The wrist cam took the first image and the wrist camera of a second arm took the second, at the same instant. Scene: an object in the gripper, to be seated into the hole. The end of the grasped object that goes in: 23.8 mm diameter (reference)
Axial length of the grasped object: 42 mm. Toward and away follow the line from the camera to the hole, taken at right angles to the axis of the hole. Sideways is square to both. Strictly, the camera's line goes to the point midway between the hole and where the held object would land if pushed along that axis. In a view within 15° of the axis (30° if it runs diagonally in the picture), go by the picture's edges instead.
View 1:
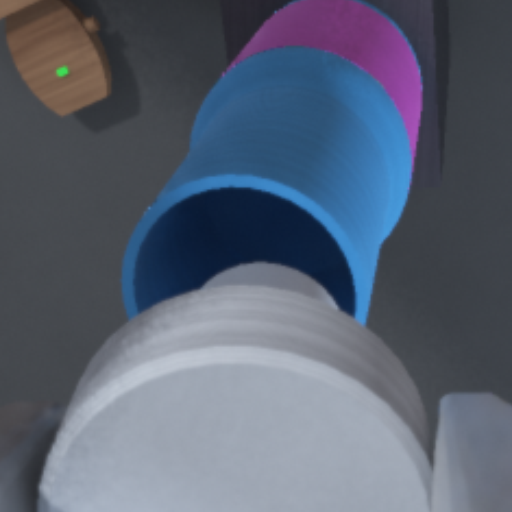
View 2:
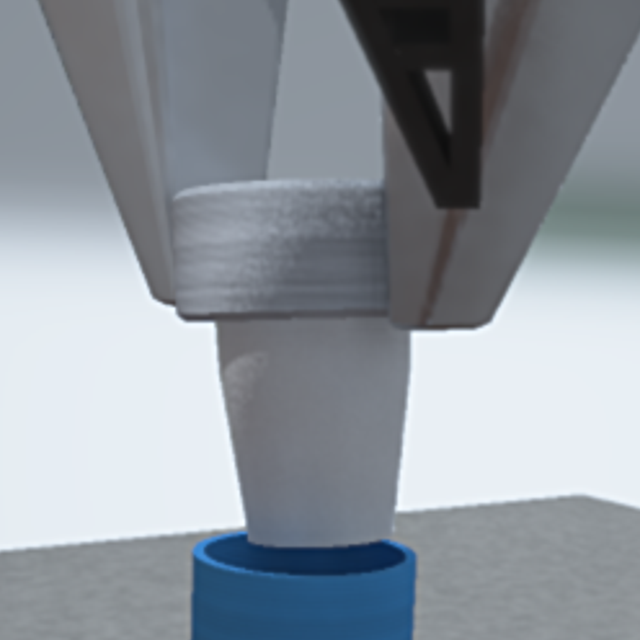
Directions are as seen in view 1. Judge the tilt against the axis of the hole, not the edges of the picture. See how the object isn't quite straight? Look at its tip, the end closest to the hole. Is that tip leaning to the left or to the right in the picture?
Left
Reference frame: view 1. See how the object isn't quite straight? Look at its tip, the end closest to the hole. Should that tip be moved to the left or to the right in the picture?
Right
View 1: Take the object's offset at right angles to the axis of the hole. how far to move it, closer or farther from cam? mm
closer, 3.5 mm
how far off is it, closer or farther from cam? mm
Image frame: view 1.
farther, 3.5 mm
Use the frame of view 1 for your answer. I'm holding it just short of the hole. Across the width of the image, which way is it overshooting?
To the right.
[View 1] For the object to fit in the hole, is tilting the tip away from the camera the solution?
No
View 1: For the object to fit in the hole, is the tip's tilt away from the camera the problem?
Yes
